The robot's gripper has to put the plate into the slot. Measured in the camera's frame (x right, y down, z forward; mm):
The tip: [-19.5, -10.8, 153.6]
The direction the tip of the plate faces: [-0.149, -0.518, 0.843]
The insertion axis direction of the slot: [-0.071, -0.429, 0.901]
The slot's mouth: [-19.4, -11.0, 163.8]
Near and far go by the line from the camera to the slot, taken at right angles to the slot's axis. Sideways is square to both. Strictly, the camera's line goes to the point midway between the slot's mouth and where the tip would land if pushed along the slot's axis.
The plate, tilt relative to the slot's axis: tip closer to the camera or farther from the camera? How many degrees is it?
5° closer

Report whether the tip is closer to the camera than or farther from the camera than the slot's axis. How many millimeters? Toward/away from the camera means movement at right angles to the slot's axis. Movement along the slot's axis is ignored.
4 mm closer

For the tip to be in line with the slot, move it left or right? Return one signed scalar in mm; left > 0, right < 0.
-1

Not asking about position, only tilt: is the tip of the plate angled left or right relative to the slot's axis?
Left
